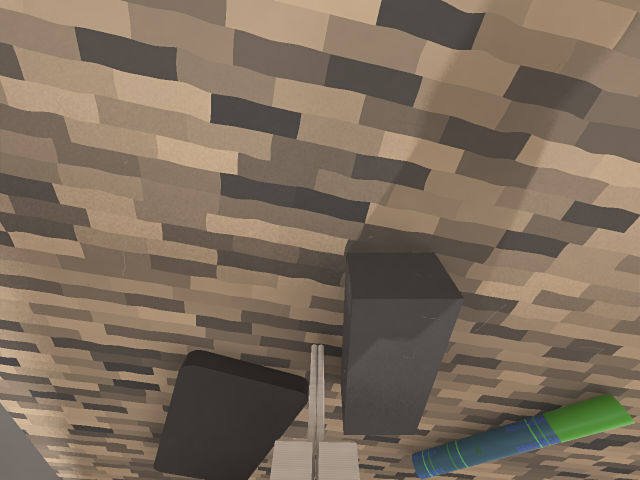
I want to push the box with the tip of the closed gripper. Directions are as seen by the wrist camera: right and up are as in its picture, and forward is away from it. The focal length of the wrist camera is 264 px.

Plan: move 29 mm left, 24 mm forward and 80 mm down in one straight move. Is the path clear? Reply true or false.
true
